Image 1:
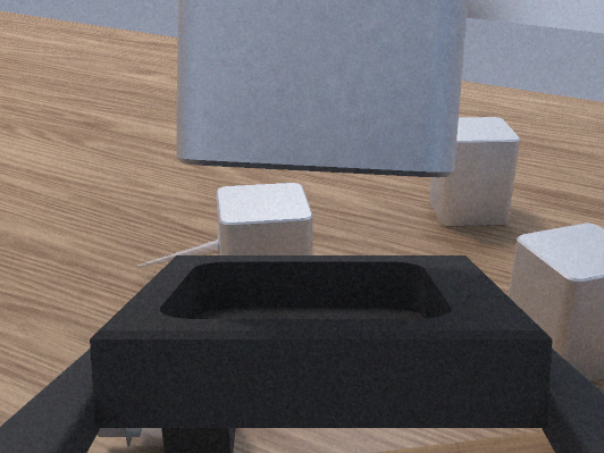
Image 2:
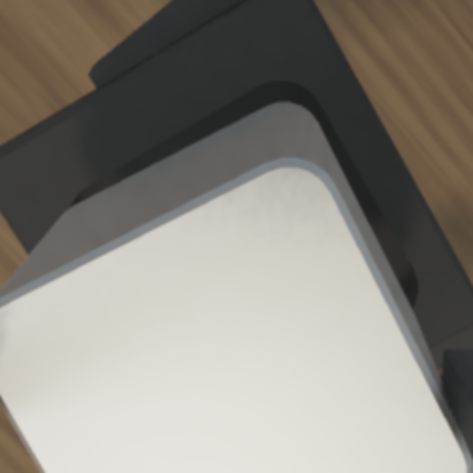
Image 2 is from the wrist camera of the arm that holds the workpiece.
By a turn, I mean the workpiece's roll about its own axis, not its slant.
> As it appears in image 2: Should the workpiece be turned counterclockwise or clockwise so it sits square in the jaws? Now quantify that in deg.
clockwise, 28°
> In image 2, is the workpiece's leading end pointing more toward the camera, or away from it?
away
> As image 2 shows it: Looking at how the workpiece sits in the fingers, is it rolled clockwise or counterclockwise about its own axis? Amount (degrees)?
counterclockwise, 28°
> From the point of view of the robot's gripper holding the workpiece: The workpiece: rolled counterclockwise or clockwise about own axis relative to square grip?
counterclockwise
